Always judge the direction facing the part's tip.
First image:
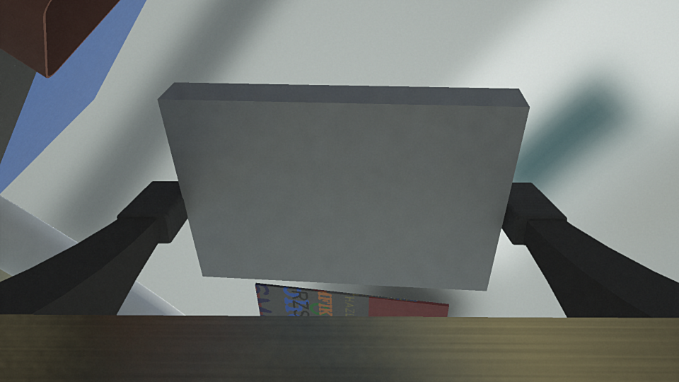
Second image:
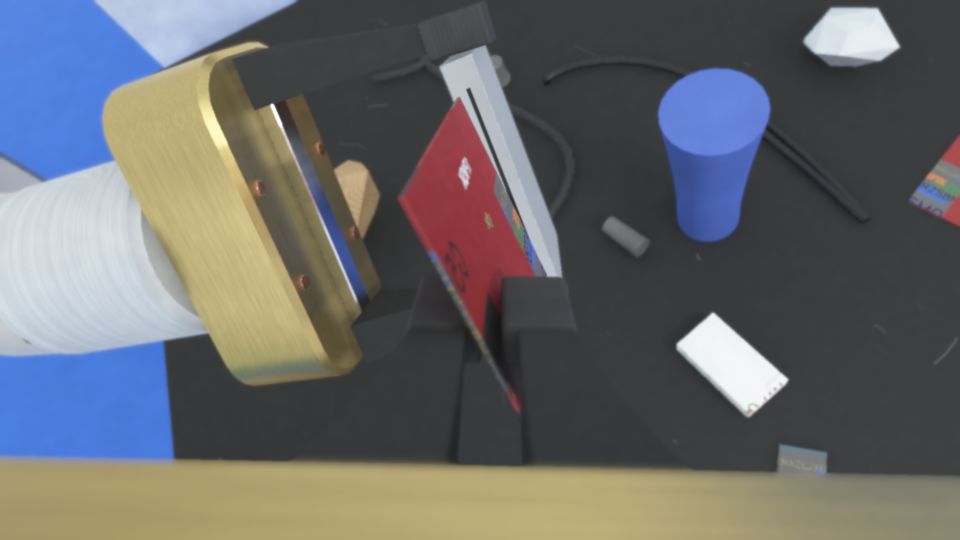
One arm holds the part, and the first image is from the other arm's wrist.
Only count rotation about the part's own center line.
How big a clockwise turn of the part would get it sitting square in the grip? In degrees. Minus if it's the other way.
-27
